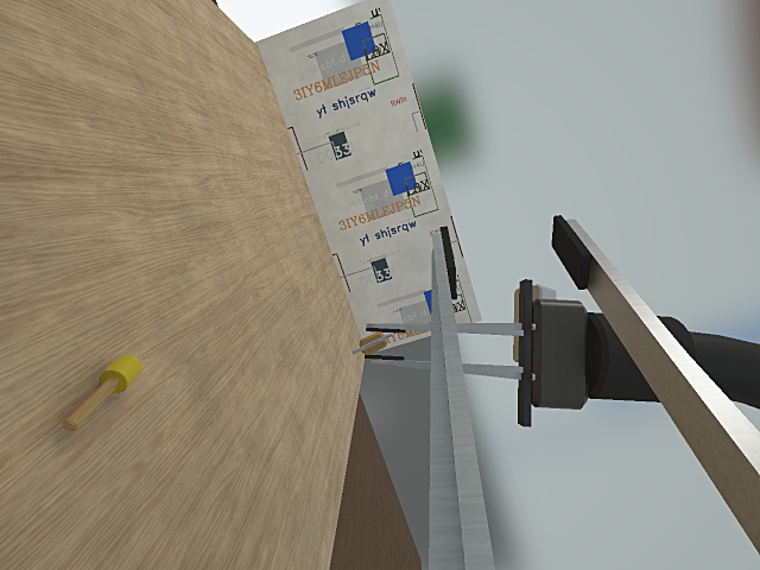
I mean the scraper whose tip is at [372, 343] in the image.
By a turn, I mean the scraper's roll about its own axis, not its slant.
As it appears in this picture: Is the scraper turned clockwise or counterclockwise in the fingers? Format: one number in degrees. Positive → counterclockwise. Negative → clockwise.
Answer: +28
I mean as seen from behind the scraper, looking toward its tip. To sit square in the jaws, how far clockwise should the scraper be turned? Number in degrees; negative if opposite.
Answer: -28
